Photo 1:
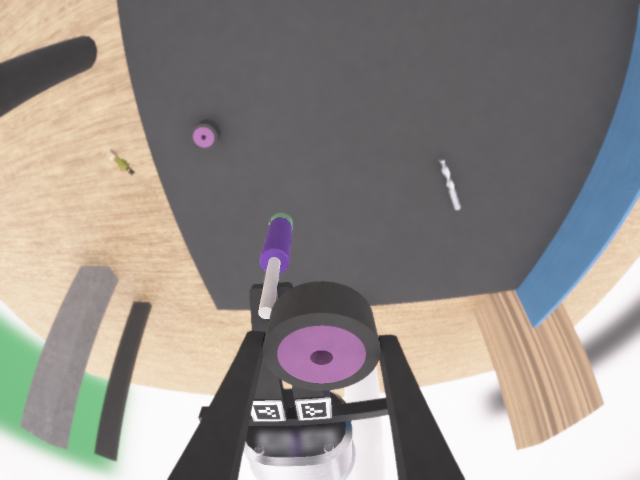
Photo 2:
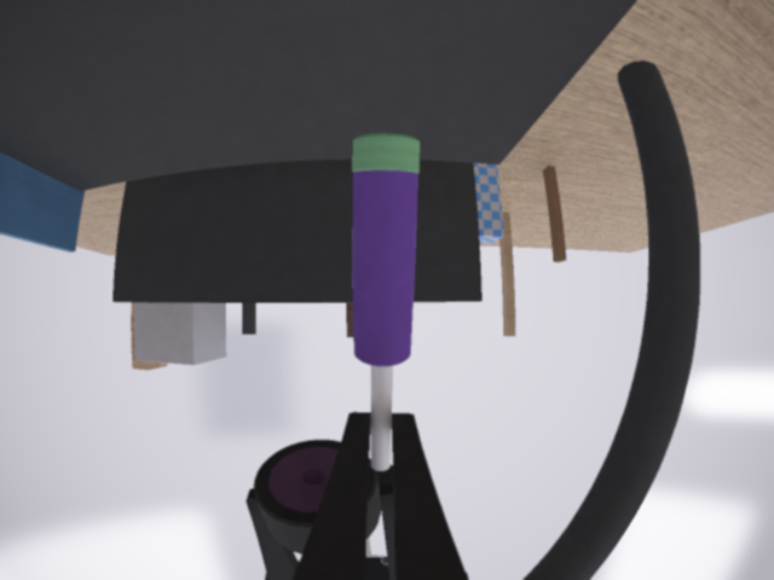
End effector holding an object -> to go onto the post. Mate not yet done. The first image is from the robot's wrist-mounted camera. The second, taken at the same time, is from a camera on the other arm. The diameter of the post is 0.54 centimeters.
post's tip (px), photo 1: (266, 313)
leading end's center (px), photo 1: (321, 322)
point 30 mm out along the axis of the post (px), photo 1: (256, 385)
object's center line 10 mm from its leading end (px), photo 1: (321, 343)
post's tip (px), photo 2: (380, 464)
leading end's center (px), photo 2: (313, 476)
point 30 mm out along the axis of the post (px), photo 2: (379, 523)
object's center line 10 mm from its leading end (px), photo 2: (319, 498)
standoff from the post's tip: 1.3 mm
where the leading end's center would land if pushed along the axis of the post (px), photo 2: (313, 473)
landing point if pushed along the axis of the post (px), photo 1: (321, 320)
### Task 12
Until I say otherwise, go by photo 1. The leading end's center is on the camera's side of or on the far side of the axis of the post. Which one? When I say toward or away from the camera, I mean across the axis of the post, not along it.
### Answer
far side
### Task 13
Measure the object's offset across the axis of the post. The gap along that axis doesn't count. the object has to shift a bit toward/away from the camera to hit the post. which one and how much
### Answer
toward, 2.5 mm
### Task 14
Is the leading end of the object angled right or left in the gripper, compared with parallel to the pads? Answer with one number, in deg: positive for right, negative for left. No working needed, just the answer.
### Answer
-1
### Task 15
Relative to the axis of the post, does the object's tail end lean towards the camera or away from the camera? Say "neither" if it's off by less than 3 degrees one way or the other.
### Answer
neither
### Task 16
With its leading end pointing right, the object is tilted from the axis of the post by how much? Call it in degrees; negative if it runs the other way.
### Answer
+4
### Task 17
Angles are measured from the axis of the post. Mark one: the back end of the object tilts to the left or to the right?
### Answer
left
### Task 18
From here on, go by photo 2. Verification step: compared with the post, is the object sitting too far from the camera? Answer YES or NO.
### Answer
NO
